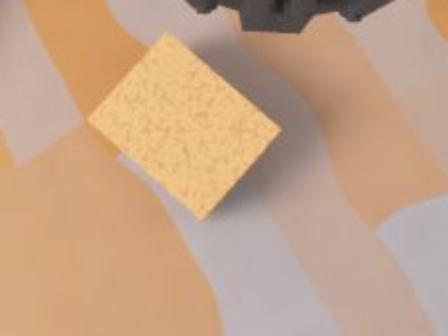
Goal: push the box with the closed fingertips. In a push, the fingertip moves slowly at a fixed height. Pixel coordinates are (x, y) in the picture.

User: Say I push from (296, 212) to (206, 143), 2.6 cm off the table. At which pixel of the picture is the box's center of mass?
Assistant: (185, 130)

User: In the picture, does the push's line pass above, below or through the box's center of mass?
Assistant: Through it

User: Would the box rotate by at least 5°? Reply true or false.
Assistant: false
